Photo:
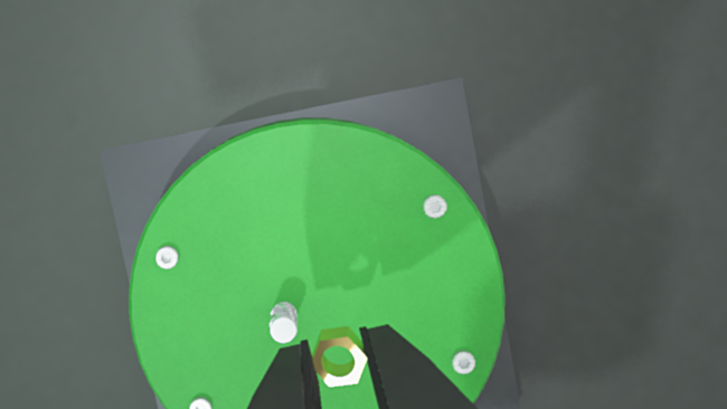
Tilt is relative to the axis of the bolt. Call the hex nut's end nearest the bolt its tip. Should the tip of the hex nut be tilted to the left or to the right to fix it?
The tip should be tilted to the left.
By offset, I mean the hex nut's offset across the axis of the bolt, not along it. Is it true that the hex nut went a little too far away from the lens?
Yes
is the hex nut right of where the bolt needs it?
yes
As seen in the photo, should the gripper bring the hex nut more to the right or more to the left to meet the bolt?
It should bring it more to the left.
